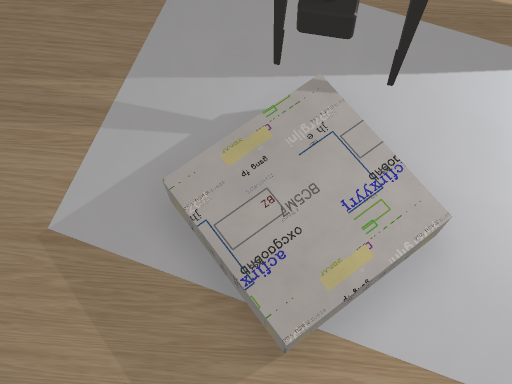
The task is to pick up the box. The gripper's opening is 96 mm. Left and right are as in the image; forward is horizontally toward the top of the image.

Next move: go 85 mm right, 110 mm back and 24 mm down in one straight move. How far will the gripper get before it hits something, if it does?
About 45 mm
